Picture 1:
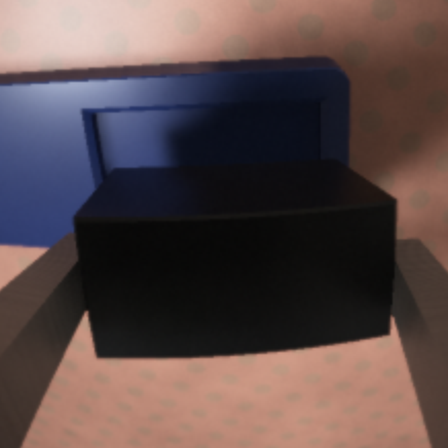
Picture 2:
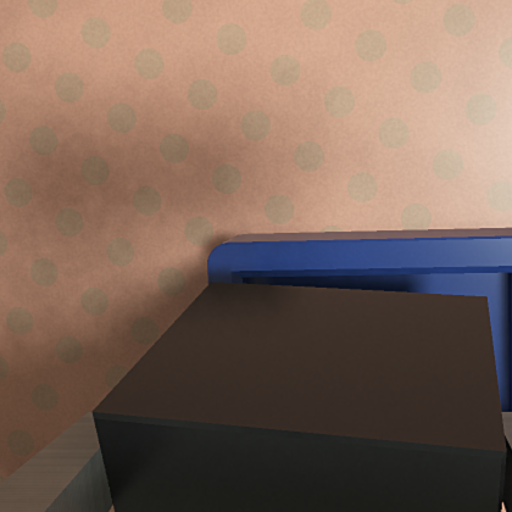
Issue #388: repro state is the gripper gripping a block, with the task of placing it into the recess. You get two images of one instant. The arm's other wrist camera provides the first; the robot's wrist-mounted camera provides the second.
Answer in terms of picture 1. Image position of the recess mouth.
[207, 172]

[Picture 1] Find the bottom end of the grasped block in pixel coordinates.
[228, 218]

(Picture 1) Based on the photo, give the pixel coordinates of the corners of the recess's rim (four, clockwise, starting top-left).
[88, 115], [321, 104], [321, 220], [109, 228]

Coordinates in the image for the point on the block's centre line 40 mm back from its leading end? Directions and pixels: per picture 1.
[242, 287]

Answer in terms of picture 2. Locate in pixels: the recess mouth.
[376, 352]

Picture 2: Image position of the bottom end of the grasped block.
[346, 349]

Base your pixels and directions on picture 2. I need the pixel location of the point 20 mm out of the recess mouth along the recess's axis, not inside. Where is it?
[373, 388]

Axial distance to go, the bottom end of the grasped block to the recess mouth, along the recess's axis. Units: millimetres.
15 mm

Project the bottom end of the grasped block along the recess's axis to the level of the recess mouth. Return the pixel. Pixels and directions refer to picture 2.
[351, 327]

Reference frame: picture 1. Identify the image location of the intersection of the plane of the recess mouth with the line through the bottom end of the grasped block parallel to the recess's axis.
[229, 191]

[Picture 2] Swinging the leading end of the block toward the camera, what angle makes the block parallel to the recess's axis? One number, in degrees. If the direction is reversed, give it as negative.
-14.1

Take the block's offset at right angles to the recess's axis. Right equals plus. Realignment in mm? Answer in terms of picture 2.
7 mm

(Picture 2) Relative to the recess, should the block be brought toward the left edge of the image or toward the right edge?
It should be brought toward the right edge.

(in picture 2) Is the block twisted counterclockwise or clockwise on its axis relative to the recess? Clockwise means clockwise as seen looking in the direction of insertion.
Clockwise

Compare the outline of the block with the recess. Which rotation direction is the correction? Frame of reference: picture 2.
Counterclockwise

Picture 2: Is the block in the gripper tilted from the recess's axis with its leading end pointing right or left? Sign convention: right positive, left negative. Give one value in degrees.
3.2

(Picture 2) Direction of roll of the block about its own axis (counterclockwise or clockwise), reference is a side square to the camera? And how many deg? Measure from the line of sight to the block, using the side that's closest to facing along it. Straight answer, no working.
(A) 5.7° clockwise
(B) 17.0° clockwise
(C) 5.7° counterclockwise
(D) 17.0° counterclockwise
D

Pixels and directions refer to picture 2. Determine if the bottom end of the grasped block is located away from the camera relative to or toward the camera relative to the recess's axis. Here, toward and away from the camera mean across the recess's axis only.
Toward

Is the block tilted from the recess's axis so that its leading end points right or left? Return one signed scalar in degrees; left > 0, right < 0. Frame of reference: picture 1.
3.5

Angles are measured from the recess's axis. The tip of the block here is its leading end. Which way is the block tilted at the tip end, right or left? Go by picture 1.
Left
